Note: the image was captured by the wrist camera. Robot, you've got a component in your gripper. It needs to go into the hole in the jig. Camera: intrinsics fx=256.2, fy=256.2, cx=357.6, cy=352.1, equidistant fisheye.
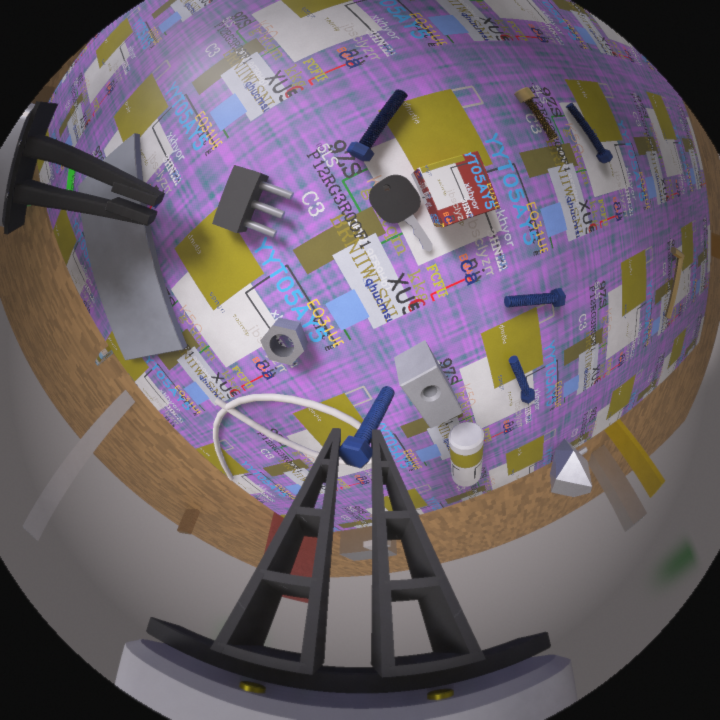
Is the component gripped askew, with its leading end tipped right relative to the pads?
Yes
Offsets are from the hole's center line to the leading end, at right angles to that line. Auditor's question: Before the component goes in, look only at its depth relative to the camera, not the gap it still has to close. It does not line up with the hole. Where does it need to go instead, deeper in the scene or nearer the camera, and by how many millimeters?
Deeper in the scene, 15.7 mm
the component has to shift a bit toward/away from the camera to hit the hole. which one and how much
away, 15.7 mm
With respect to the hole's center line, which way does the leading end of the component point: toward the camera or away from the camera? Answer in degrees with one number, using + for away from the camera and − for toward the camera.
8
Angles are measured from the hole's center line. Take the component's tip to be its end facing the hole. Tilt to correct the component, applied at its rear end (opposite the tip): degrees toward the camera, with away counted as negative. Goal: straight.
-8°
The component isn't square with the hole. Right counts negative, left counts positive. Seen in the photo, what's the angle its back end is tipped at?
19°
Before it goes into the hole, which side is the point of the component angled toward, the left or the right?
It's angled toward the right.
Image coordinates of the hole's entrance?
[430, 393]
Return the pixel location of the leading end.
[388, 391]
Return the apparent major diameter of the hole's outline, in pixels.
15 px
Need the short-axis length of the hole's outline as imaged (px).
11 px
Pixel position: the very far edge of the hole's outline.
[431, 399]
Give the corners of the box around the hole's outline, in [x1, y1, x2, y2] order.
[423, 387, 438, 399]
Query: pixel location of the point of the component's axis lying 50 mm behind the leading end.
[351, 458]
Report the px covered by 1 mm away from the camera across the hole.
1.3
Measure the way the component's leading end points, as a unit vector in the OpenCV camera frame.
[0.38, -0.42, 0.83]
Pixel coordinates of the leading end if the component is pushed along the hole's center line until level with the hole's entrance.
[387, 382]
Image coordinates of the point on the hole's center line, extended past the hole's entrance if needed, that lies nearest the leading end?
[433, 402]
